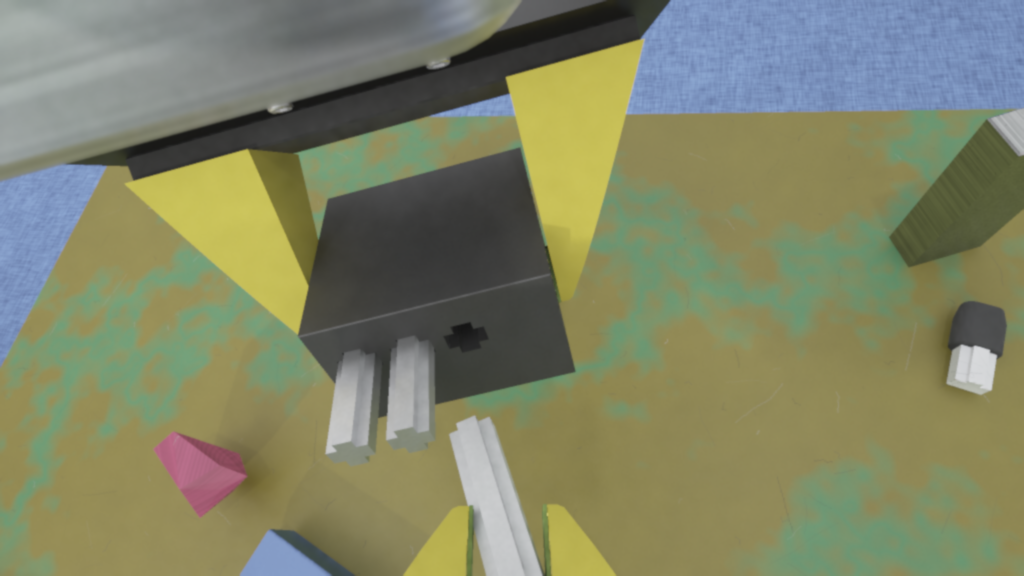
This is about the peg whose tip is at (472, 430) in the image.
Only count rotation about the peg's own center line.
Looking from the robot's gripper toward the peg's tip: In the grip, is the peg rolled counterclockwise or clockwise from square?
Counterclockwise
